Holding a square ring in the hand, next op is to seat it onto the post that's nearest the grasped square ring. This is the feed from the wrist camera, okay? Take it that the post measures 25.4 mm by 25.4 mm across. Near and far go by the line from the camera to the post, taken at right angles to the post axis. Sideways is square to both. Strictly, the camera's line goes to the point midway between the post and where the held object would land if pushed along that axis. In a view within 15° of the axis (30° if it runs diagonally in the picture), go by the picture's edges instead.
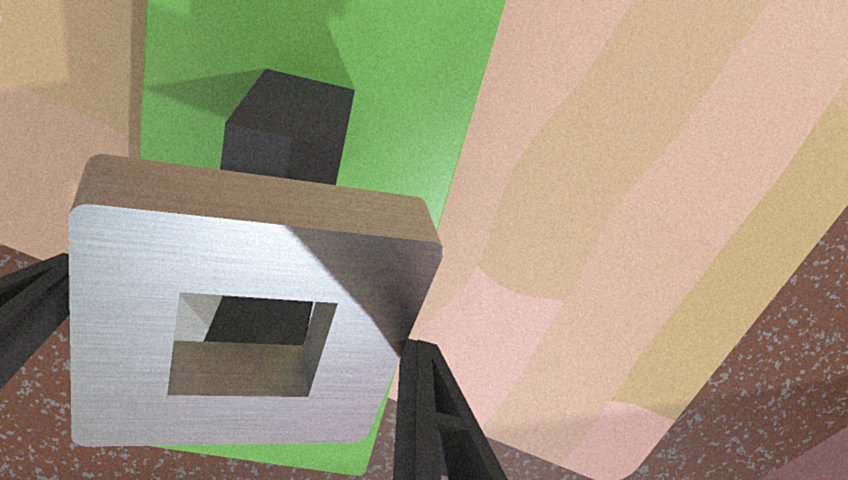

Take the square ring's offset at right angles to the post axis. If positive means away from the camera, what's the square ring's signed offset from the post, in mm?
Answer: +12.5 mm

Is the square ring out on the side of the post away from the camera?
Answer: Yes

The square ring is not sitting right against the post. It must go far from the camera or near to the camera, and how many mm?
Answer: Near to the camera, by 12.5 mm.

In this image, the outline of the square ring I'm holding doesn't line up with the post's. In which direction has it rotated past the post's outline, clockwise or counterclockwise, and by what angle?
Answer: Clockwise, 2.2°.

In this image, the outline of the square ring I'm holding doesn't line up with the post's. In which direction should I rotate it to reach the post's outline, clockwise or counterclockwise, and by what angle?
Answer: Counterclockwise, 2.2°.

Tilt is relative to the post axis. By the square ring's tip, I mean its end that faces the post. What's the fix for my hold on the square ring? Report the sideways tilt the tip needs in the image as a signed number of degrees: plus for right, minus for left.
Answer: 14.2°

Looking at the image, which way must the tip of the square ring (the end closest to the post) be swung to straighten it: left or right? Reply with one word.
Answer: right

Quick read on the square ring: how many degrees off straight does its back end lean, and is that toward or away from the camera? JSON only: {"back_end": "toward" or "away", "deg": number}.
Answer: {"back_end": "away", "deg": 6.1}

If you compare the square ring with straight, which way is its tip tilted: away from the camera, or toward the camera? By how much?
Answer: Toward the camera, 6.1 degrees
